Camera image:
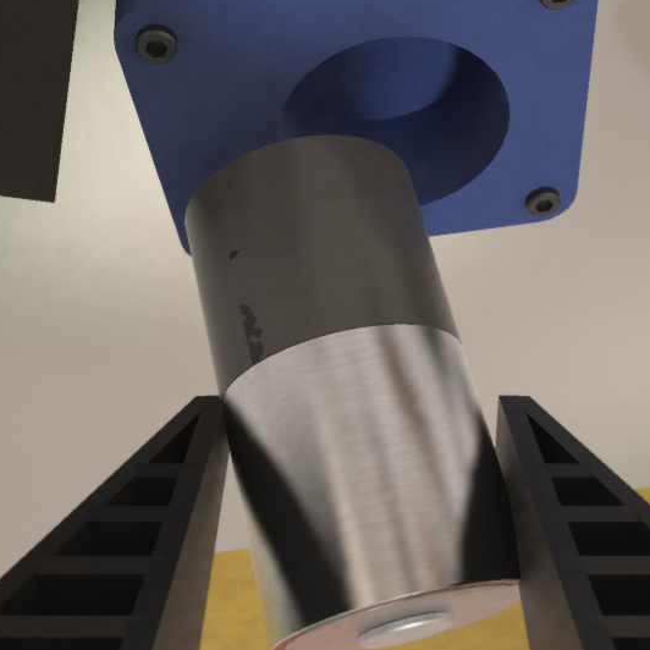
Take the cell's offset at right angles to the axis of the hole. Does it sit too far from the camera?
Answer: Yes.

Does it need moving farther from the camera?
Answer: No.

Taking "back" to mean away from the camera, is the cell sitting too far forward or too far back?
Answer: too far back

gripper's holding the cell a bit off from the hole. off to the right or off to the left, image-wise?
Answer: to the left

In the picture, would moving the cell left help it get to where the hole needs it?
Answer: No

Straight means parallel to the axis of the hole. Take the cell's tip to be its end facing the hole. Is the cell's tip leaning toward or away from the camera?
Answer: It's leaning toward the camera.

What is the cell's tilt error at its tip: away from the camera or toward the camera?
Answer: The tip is off by 11.7° toward the camera.

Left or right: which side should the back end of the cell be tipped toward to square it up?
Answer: Left

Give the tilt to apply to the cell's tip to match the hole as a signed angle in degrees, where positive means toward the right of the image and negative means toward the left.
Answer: +7.1°

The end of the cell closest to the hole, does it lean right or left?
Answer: It leans left.
